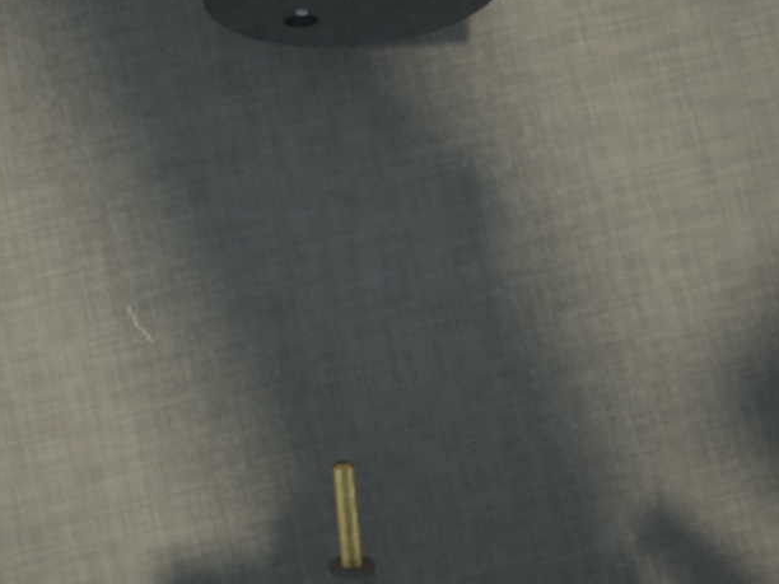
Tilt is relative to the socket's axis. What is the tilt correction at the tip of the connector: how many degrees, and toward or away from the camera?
5.0° toward the camera
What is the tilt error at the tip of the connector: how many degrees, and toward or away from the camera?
5.0° away from the camera
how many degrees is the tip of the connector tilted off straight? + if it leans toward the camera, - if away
-5.0°
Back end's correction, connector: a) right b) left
b
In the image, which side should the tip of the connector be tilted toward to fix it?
Right
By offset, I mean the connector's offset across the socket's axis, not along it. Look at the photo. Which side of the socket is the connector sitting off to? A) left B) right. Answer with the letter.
B
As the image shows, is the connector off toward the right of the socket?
Yes
